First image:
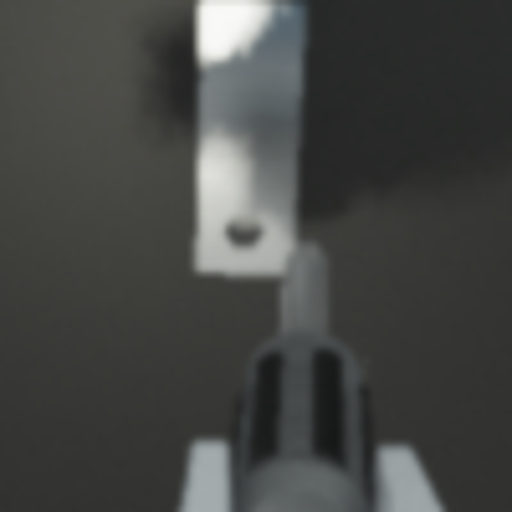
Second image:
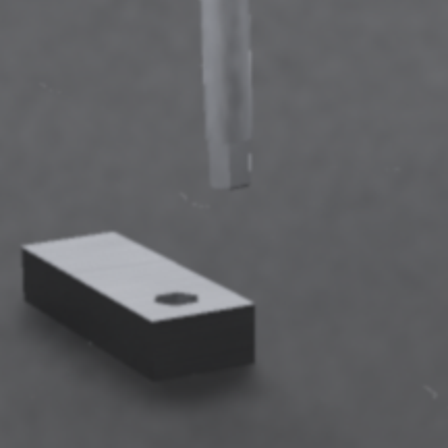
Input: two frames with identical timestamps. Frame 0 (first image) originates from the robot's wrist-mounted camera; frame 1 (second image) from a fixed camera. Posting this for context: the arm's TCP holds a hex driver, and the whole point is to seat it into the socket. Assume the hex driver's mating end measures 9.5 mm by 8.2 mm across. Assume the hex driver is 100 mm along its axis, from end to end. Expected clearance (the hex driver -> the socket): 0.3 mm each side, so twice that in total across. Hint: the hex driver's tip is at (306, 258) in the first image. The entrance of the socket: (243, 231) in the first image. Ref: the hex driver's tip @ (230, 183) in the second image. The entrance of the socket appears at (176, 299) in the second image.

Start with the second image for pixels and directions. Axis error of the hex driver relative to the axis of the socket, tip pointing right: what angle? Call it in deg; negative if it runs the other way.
1.3

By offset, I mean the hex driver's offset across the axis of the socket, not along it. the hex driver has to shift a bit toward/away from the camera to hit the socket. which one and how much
toward, 7.9 mm

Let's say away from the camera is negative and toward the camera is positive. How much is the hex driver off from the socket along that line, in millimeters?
-7.9 mm

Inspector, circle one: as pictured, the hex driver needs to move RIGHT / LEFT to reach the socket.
Left

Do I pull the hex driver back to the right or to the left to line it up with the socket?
left

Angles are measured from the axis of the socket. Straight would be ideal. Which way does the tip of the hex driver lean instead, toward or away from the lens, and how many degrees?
Away from the lens, 4.6°
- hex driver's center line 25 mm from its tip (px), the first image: (304, 308)
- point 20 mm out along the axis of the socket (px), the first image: (244, 260)
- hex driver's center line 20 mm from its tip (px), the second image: (227, 89)
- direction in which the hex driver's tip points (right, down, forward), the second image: [0.08, 0.92, 0.38]
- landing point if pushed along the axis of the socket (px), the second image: (231, 287)
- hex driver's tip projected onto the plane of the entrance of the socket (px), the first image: (301, 226)
